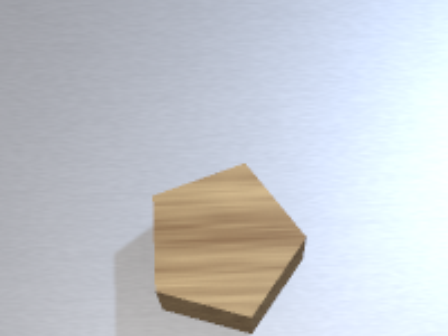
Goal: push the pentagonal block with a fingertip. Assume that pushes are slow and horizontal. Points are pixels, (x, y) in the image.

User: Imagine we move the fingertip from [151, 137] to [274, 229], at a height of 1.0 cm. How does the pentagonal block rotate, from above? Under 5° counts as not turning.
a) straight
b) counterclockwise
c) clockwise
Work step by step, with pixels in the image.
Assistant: In the image, it goes mostly right.
The center of mass is at [223, 251].
The push's line passes above the center of mass.
Pushing right, above the center of mass, turns it clockwise.
Answer: c
